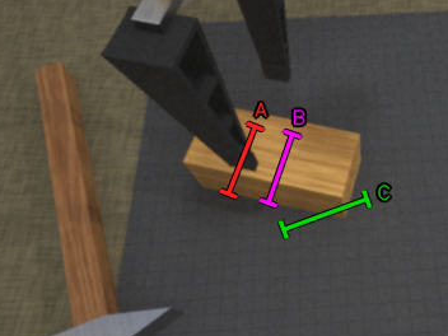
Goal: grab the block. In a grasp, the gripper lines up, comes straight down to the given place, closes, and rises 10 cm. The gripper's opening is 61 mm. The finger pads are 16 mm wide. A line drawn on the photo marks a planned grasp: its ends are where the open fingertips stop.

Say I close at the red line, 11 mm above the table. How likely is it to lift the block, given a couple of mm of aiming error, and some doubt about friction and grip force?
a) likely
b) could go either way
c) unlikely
a
